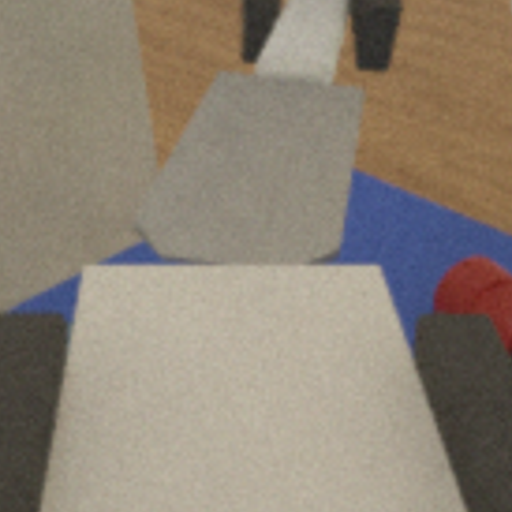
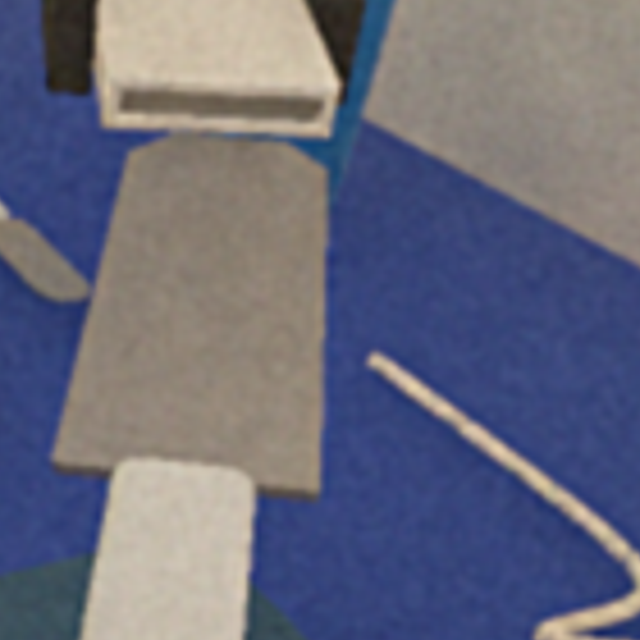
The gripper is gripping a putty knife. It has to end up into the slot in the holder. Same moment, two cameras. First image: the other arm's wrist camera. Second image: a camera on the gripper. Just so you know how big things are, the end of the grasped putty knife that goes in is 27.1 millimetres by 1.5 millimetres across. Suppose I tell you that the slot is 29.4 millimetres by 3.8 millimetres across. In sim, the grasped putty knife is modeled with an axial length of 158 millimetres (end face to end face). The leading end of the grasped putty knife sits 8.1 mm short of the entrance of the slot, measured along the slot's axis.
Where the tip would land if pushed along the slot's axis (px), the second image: (223, 111)
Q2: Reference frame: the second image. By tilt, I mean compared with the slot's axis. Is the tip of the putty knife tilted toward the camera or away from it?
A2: away
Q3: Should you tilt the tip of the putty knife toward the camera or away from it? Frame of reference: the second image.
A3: toward
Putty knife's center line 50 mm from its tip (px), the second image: (203, 343)
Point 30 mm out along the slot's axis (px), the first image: (222, 190)
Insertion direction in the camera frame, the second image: [-0.07, -0.69, 0.72]
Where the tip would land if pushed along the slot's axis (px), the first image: (227, 299)
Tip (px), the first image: (224, 266)
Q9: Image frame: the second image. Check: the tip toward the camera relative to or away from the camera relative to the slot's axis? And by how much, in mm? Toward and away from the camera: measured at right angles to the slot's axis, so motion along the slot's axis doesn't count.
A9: Away, 1 mm
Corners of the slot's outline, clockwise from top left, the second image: (121, 90), (322, 100), (317, 124), (118, 115)
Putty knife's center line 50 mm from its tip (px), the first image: (274, 128)
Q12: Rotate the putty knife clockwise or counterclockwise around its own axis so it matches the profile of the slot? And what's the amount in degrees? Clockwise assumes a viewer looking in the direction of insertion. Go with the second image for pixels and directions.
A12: Clockwise, 3 degrees
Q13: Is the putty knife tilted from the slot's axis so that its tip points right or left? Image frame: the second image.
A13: Right
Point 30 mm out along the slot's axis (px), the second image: (250, 217)
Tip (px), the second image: (231, 139)
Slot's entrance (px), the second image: (220, 108)
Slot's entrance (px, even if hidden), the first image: (231, 294)
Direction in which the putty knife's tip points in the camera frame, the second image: [0.13, -0.68, 0.72]
